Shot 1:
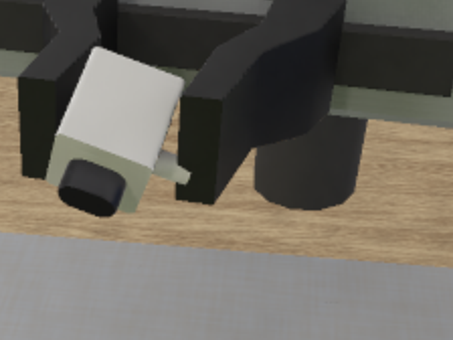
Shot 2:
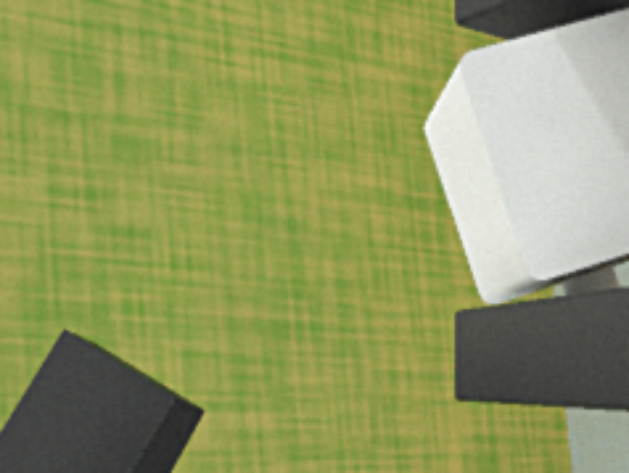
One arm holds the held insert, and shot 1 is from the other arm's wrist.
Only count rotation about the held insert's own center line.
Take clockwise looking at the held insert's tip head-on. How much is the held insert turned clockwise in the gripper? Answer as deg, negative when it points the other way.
19
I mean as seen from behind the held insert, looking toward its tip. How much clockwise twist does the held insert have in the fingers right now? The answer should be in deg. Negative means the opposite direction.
-19
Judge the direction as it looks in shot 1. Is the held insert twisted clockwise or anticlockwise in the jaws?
Clockwise
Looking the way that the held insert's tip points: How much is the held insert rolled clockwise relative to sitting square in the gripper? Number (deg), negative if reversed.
-19
